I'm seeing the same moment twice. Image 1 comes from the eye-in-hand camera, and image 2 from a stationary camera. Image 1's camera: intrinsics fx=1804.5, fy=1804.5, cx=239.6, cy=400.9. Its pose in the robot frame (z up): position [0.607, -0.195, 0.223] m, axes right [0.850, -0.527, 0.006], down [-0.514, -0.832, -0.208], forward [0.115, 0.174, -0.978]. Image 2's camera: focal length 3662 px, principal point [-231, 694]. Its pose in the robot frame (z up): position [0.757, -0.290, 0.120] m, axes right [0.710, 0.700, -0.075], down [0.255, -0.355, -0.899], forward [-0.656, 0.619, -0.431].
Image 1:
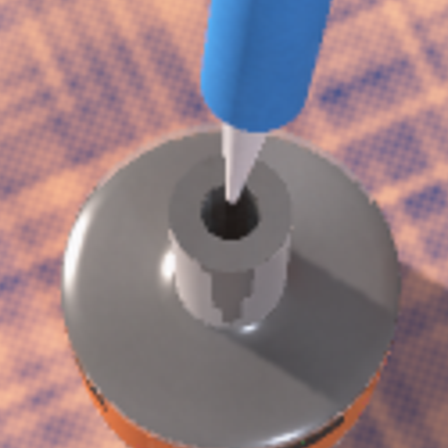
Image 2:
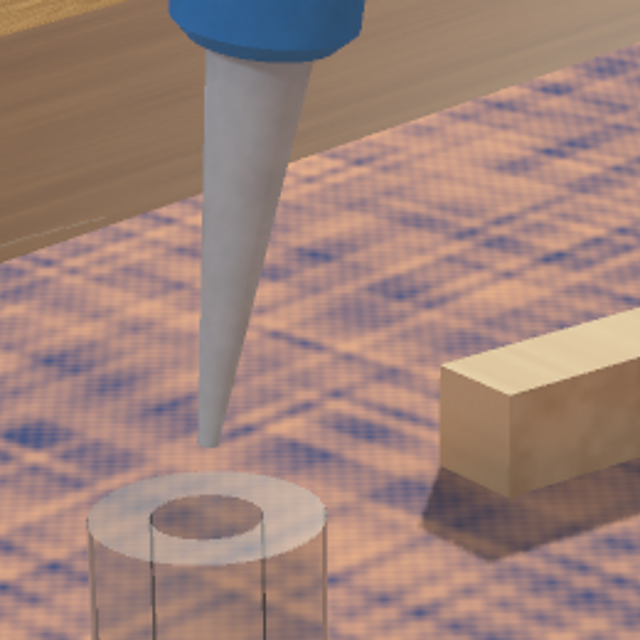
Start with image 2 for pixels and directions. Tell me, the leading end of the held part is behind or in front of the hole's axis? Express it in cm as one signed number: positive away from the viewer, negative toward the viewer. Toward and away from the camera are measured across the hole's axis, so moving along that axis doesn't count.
-0.01

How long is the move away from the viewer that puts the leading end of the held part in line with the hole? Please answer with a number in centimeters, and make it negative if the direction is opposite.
0.01

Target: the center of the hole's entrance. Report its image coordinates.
[206, 517]

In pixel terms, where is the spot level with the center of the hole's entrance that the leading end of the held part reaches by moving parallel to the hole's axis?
[209, 517]

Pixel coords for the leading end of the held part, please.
[207, 443]

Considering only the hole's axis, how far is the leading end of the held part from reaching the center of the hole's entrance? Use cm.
0.44 cm

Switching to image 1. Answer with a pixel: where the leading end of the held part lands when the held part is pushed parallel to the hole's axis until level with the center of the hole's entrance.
[232, 210]

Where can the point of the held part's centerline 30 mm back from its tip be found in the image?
[261, 50]

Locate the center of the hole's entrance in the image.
[230, 212]

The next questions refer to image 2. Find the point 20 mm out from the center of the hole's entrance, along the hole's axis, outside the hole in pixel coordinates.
[197, 168]

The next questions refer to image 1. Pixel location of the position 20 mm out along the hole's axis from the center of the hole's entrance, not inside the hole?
[230, 146]

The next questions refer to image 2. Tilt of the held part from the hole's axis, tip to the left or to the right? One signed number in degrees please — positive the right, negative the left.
-8

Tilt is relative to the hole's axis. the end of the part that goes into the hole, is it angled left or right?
left

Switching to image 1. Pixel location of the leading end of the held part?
[232, 197]

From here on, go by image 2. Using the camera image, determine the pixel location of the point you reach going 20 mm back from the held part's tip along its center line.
[254, 93]
